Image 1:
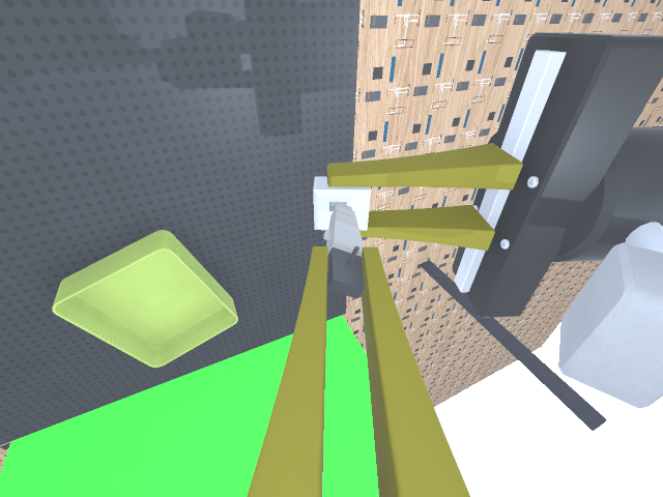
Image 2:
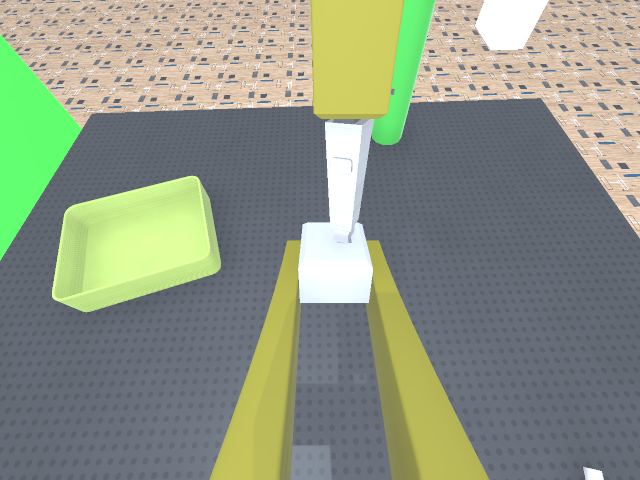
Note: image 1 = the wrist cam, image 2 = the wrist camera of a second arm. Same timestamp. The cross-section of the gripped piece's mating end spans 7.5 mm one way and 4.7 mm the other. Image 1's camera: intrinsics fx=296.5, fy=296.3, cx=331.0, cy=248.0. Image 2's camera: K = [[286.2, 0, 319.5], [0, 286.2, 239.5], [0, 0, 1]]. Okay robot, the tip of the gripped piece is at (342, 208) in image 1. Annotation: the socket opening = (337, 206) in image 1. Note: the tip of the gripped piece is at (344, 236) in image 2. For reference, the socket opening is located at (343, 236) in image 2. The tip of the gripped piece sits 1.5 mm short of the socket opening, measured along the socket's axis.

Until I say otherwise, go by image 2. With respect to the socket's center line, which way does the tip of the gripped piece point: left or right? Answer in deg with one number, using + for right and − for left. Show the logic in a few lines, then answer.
Tip at (344, 236)
30 mm back along its center line: (349, 143)
If it were straight, that would be at (349, 143)
The difference has a component of 0.0 px right
At about 3.66 px/mm, that's 0.0 / 3.66 = 0.0 mm
Its back end leans asin(0.0 / 30) = 0° that way
Final answer: 0

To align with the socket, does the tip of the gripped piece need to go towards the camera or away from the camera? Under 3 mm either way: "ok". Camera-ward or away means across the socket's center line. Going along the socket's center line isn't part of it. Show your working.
Image 2: tip at (344, 236), socket at (343, 236)
Image 1: tip at (342, 208), socket at (337, 206)
Let g be the gap along the axis, d the offset away from image 2's camera, and s the offset to the right in image 2
s ≈ 0.2 mm
In image 2 it looks 0.2 mm out along the axis: 0.84 g + 0.54 d = 0.2
In image 1 it looks 2.0 mm across the axis (right is positive): -0.99 d + 0.14 s = 2.0
Solving: g = 1.5 mm, d = -2.0 mm
Final answer: ok

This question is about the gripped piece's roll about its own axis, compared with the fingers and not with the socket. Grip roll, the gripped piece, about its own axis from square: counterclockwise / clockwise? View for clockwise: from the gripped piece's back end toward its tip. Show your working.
Across its tip, its midline runs from (337, 234) to (350, 237)
Square in the fingers, that would run from (337, 236) to (351, 236)
So it's rolled about 22° clockwise
Final answer: clockwise

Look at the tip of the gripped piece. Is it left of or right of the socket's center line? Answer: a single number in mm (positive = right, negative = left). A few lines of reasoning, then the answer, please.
Tip at (344, 236), socket at (343, 236)
Gap along the axis ≈ 1.5 mm
Pushed straight in, it lands at (343, 240)
Its miss has a component of 0.5 px right
Scale that way ≈ 2.97 px/mm
Offset = 0.5 / 2.97 = 0.2 mm
Final answer: +0.2

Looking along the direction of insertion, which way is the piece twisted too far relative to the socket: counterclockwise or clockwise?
clockwise

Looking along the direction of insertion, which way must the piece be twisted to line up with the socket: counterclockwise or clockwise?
counterclockwise
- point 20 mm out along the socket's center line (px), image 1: (338, 230)
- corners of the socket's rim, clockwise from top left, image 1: (329, 201), (346, 202), (345, 211), (329, 211)
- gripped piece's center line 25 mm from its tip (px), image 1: (343, 239)
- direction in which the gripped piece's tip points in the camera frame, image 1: [0.01, -0.60, 0.80]
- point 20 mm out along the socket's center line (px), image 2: (346, 181)
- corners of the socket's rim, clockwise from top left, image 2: (335, 230), (349, 230), (351, 243), (336, 243)
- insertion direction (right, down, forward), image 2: [0.00, 0.84, 0.55]
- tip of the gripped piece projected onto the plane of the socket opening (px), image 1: (342, 206)

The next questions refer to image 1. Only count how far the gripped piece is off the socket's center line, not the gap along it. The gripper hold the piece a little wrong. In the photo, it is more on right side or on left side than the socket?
Right side

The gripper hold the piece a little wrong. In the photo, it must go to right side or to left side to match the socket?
Left side
